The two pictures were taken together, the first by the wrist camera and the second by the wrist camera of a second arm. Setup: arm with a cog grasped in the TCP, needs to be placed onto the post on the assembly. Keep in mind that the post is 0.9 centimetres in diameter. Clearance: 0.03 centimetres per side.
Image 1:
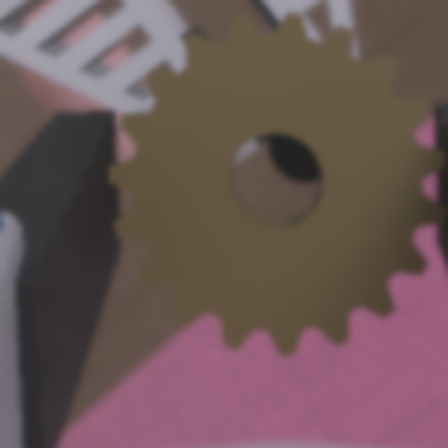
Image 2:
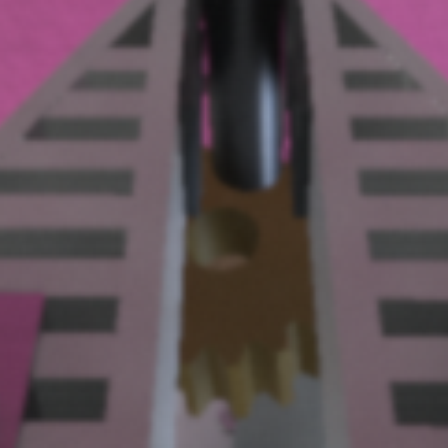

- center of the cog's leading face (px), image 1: (276, 175)
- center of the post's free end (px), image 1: (305, 145)
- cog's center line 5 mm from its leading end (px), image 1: (276, 177)
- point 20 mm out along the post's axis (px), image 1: (311, 179)
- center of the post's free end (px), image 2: (247, 159)
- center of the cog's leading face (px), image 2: (222, 237)
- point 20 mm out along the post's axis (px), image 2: (249, 259)
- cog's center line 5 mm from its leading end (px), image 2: (226, 264)
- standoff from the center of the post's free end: 13 mm
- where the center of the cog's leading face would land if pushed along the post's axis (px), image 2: (219, 169)
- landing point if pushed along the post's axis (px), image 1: (275, 153)

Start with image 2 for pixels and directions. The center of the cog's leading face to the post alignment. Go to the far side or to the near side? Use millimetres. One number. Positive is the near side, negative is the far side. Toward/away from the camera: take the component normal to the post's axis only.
-1

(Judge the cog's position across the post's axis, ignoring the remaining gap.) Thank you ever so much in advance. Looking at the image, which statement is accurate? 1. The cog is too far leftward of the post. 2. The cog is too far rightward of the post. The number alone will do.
1

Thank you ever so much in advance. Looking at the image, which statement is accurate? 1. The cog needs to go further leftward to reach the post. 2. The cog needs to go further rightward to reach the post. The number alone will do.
2

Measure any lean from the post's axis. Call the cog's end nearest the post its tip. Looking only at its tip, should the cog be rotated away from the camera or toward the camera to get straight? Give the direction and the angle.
Toward the camera, 7°

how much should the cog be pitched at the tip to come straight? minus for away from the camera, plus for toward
+7°

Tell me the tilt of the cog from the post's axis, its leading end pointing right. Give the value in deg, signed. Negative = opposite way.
-4

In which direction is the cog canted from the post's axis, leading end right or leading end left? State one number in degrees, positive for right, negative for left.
-4
